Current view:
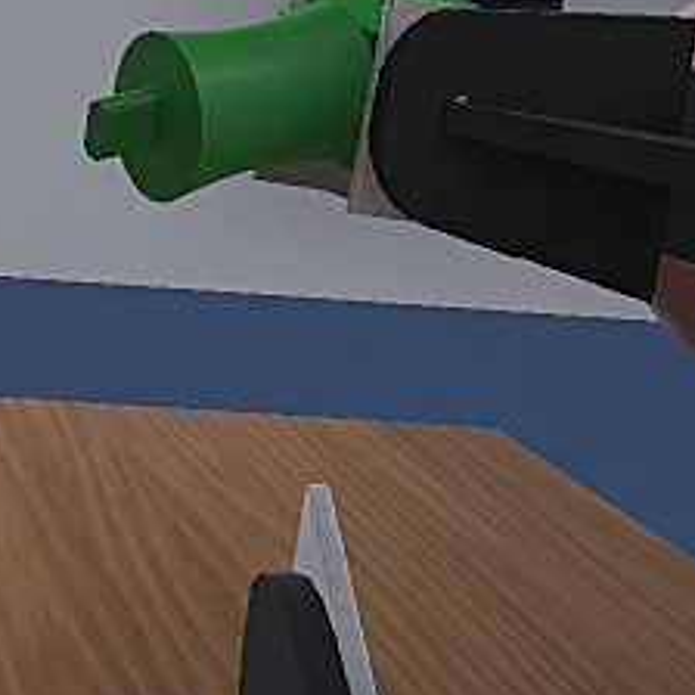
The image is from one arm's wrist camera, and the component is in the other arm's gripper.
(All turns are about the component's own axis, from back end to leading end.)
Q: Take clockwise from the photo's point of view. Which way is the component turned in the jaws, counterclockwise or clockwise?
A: clockwise
